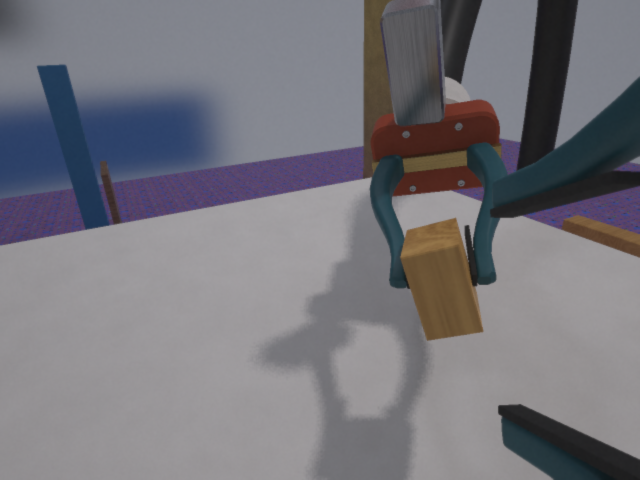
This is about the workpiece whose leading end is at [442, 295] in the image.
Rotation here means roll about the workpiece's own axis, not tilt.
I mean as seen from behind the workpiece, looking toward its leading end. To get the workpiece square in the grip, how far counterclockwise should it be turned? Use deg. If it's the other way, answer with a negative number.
11
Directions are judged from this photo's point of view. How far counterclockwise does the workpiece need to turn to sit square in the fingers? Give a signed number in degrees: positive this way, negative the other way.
-11
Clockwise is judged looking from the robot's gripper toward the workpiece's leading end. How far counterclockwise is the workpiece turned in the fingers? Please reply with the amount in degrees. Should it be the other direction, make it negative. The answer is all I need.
-11
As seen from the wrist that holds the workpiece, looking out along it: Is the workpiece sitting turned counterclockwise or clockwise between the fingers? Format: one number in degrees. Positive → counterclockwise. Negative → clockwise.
-11
